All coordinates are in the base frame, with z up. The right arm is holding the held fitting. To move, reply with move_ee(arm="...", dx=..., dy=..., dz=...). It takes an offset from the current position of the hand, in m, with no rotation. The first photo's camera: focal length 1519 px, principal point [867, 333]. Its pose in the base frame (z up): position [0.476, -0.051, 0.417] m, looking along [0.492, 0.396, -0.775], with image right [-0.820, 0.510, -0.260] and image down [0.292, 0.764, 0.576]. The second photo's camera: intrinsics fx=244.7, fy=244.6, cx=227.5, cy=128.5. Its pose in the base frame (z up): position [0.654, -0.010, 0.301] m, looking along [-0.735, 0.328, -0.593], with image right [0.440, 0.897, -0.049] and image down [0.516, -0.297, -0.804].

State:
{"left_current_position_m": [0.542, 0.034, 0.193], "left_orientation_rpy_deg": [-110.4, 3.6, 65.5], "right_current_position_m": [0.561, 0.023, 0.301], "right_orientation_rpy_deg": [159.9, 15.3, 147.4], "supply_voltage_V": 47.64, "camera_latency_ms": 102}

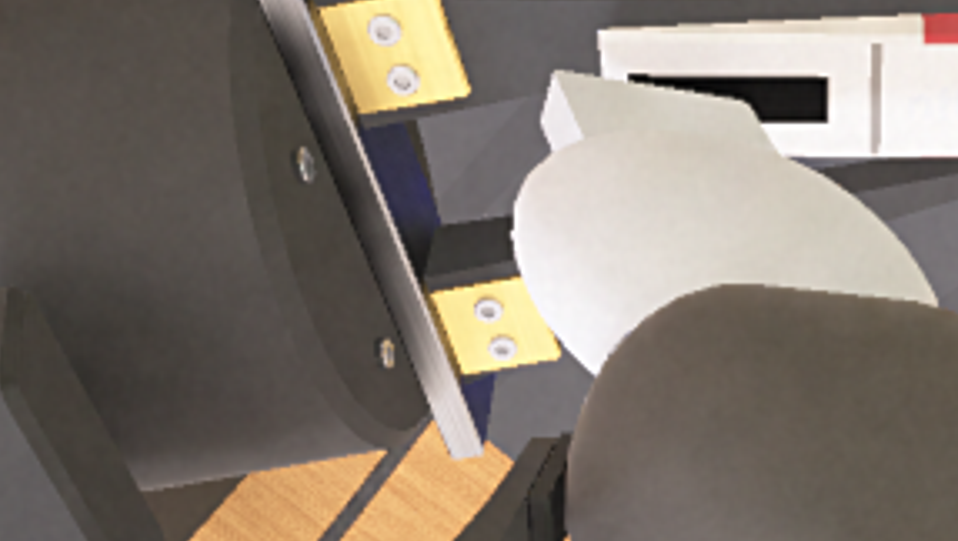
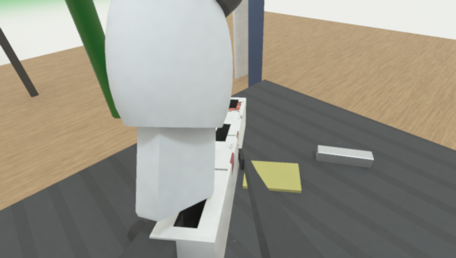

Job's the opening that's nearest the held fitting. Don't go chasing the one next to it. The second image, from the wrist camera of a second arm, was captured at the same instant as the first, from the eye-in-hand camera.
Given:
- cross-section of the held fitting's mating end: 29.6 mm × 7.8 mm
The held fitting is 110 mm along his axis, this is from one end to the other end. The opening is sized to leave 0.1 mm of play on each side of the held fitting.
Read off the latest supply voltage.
47.64 V

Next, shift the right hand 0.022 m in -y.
move_ee(arm="right", dx=0.000, dy=-0.022, dz=0.000)

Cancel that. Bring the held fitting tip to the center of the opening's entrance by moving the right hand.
move_ee(arm="right", dx=-0.007, dy=0.007, dz=-0.009)
